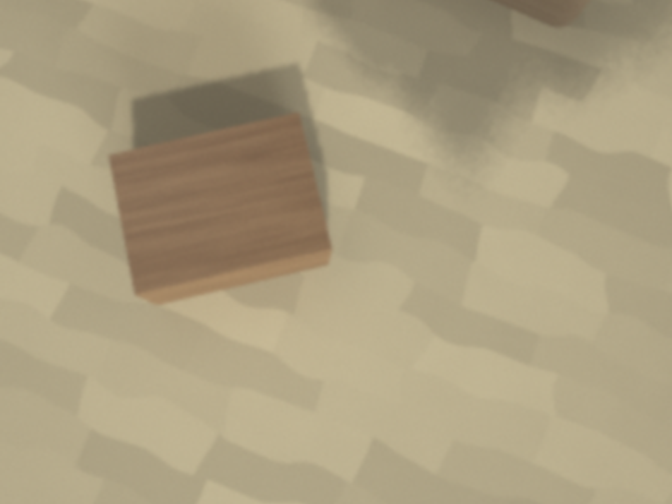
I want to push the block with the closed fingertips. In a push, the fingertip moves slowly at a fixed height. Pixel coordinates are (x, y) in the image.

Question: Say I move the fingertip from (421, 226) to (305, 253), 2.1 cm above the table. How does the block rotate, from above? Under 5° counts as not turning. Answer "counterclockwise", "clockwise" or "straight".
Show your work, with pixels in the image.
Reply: In the image, it goes mostly left.
The center of mass is at (224, 213). Projected to the push's height, it's at (221, 205).
The push's line passes below the center of mass.
Pushing left, below the center of mass, turns it clockwise.
Answer: clockwise
